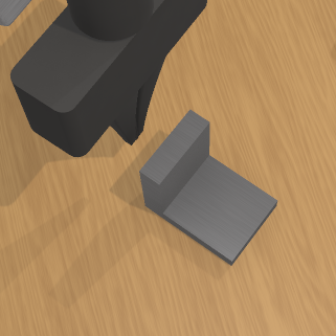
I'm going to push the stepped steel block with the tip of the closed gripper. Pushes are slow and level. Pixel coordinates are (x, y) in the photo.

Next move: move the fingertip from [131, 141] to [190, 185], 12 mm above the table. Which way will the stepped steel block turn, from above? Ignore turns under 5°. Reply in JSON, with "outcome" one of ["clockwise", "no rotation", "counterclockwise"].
{"outcome": "no rotation"}
